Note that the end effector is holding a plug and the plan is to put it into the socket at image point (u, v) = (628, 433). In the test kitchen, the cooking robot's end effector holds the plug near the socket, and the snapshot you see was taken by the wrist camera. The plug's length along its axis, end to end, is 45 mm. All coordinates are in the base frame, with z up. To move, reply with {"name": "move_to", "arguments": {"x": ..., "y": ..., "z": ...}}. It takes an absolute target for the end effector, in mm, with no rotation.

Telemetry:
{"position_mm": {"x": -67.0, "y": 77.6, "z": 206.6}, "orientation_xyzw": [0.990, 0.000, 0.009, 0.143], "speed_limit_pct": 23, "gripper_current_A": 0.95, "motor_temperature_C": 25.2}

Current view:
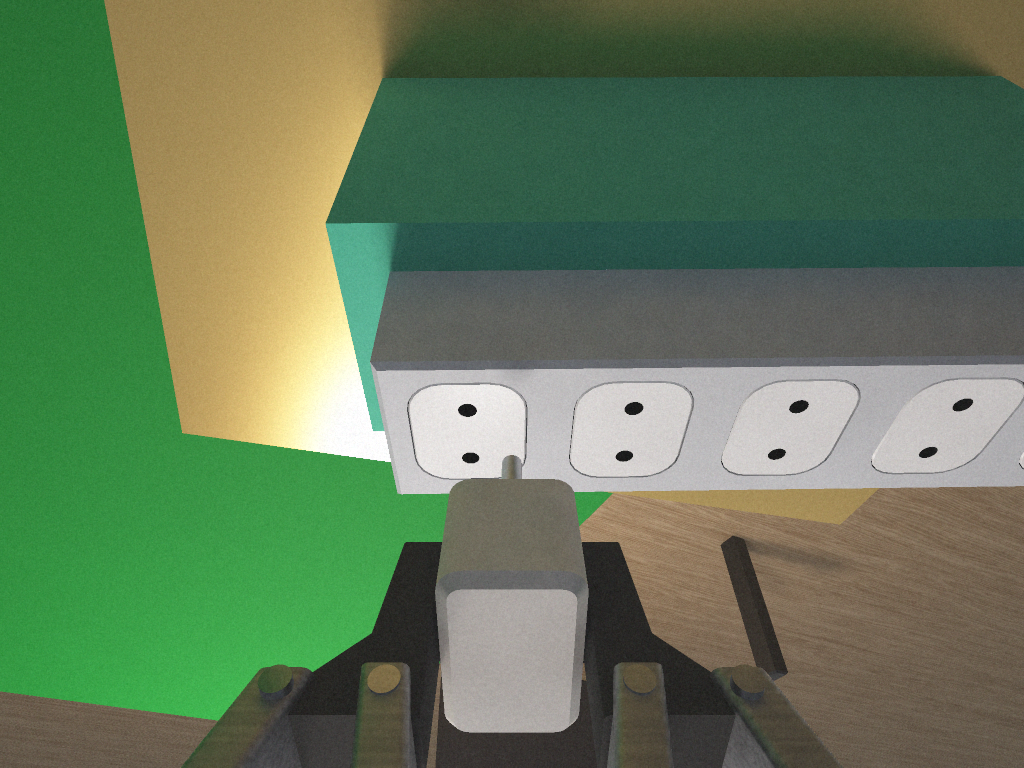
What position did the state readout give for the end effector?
{"x": -67.0, "y": 77.6, "z": 206.6}

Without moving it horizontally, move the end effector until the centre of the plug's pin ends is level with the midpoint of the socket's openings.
{"name": "move_to", "arguments": {"x": -67.0, "y": 77.6, "z": 180.6}}
